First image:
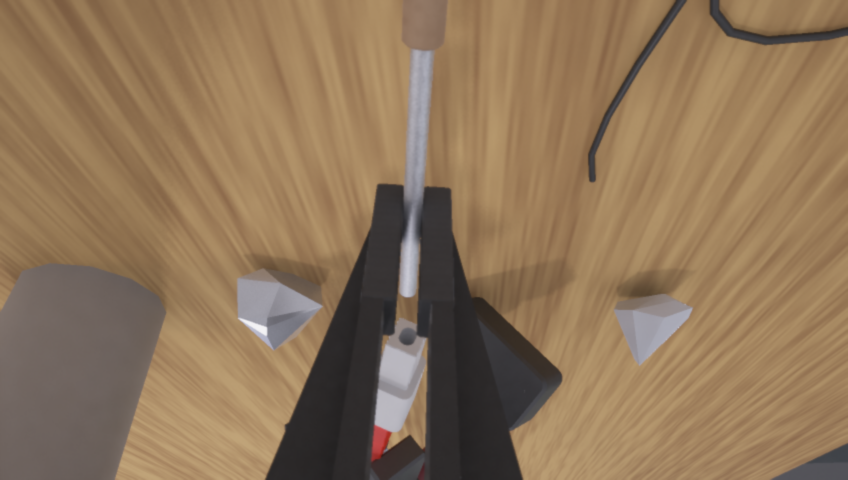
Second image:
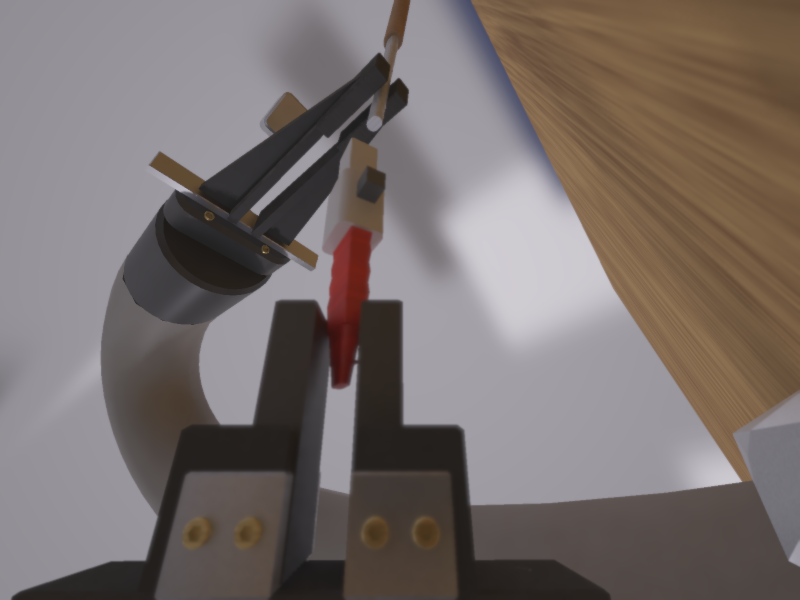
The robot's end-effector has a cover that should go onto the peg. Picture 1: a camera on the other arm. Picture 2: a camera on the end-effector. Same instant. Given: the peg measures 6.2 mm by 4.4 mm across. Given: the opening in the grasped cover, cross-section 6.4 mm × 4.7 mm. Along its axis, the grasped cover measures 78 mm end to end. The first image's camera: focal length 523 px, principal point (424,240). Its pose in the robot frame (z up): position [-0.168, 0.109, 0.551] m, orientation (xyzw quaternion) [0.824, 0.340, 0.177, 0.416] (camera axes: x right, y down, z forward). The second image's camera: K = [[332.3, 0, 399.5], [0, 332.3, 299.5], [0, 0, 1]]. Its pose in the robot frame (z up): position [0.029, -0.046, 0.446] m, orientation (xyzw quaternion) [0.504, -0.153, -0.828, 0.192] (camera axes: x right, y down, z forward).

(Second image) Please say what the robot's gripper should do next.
Swing the cover's rear end 6.4 degrees left and 3.7 degrees toward the camera, pivoting on its leading end. Twist it 15.6 degrees clockwise, as seen from its rear end. Shift the cover 2.8 mm right and 3.0 mm toward the camera. Then push it straight on.

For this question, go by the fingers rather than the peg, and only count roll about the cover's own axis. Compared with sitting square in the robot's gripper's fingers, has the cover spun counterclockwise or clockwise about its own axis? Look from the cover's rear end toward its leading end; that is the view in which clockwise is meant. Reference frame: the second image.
Clockwise

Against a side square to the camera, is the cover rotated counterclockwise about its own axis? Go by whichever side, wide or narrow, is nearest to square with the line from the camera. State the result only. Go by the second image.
No
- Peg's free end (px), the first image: (408,288)
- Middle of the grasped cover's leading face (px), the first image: (407,336)
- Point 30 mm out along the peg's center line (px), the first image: (403,355)
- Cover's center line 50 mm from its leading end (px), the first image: (383,424)
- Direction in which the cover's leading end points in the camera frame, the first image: [0.19, -0.73, -0.66]
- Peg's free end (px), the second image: (374,123)
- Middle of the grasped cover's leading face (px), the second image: (358,155)
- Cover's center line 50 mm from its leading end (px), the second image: (348,283)
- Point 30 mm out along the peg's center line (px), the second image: (362,178)
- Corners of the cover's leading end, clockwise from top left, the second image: (352,136), (378,148), (364,171), (339,161)
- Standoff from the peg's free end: 15.5 mm
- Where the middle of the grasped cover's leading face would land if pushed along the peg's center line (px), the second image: (365,128)
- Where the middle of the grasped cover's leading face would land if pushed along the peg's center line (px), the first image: (410,299)

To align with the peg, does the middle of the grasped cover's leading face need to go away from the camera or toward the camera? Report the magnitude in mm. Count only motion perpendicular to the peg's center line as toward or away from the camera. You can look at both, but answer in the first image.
Away, 4.0 mm

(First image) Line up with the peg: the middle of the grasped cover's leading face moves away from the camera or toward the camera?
Away
